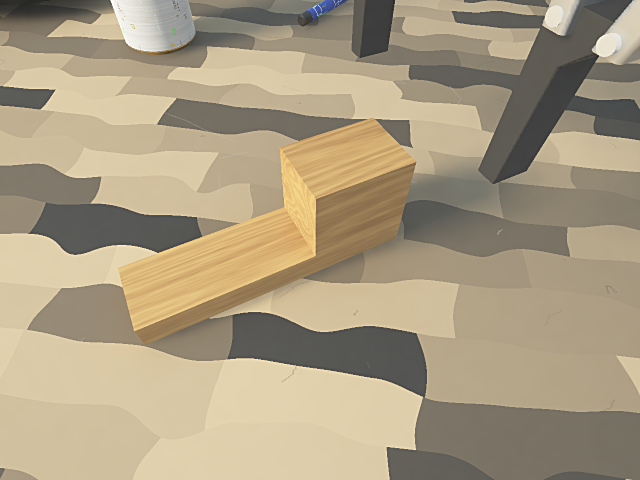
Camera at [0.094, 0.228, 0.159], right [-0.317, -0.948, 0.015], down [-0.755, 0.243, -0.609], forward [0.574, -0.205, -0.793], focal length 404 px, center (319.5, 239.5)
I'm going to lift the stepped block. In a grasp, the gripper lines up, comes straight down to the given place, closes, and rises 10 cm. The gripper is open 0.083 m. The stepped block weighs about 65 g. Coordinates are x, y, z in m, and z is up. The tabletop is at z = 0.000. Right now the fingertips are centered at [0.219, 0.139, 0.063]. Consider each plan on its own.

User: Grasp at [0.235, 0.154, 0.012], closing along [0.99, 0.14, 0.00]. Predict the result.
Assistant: It's held firmly, and lifts cleanly.

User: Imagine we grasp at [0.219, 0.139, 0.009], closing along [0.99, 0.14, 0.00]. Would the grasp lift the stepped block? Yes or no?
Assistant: No

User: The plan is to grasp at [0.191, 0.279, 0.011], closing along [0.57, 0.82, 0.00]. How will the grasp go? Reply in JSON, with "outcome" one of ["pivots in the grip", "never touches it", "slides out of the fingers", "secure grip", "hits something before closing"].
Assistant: {"outcome": "slides out of the fingers"}

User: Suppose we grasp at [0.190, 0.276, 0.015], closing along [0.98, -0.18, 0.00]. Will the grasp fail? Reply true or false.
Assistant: true

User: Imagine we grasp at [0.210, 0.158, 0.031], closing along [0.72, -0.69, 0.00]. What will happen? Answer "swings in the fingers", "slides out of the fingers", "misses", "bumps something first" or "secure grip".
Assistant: slides out of the fingers

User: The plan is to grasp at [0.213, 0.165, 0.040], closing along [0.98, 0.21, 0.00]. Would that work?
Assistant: Yes
